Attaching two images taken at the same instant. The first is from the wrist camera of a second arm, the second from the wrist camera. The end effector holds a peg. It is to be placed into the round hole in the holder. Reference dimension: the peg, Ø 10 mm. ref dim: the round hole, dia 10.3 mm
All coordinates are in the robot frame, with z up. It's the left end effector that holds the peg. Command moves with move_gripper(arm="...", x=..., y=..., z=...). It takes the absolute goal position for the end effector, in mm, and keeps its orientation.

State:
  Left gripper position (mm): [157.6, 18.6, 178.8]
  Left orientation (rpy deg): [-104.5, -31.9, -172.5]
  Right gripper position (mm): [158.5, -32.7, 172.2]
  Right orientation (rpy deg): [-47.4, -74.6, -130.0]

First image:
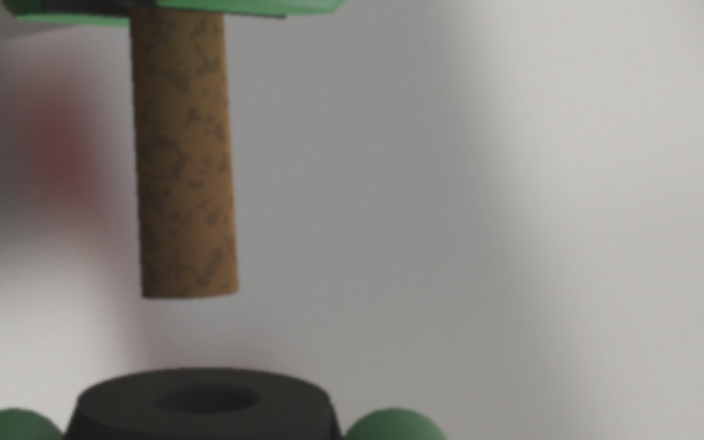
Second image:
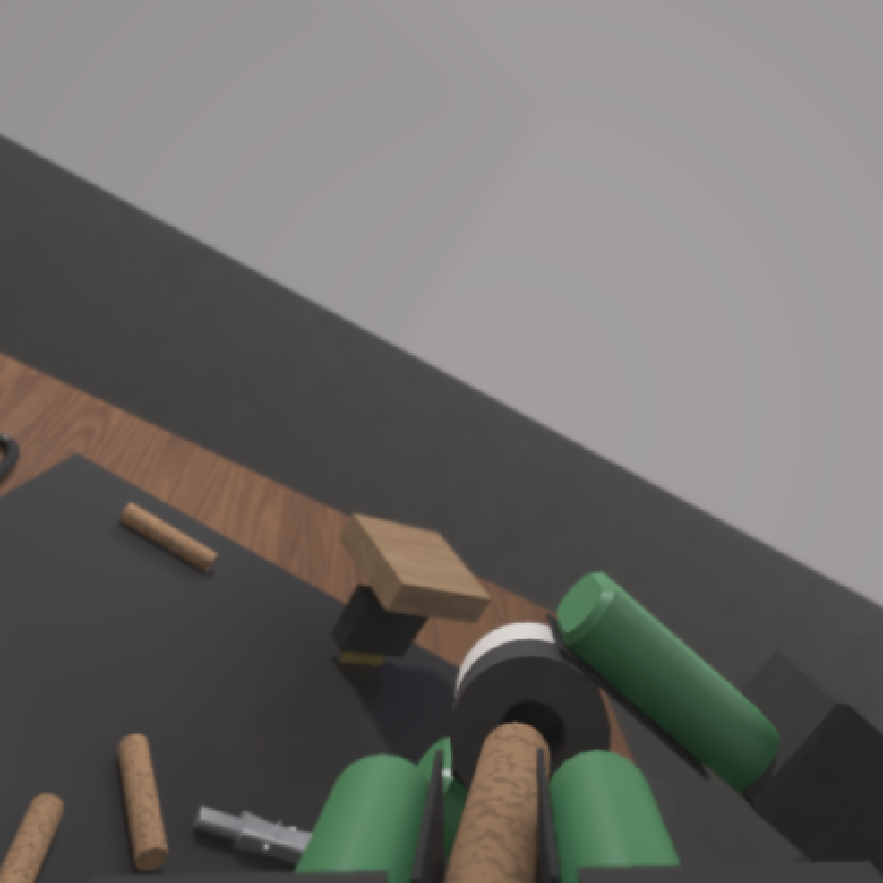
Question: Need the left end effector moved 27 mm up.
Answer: move_gripper(arm="left", x=157.6, y=18.6, z=205.8)
